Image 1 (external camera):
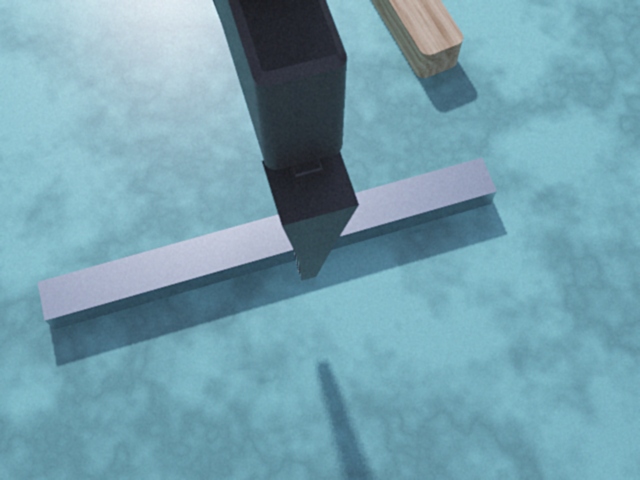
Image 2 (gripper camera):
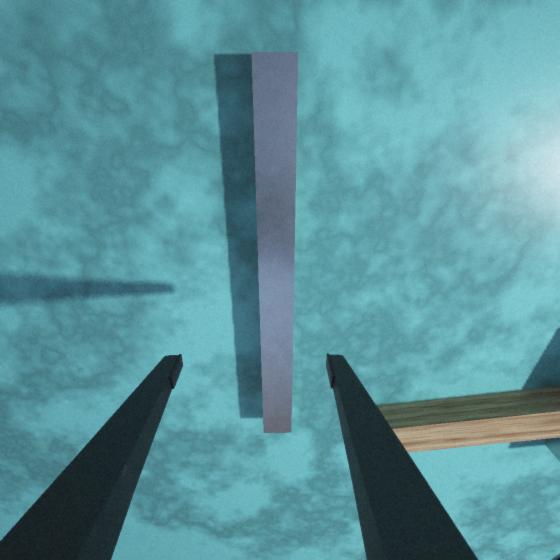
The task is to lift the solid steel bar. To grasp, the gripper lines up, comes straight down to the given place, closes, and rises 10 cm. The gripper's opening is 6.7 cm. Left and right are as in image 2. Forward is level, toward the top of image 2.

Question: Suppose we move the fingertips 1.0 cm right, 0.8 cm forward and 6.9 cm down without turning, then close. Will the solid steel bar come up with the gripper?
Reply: Yes
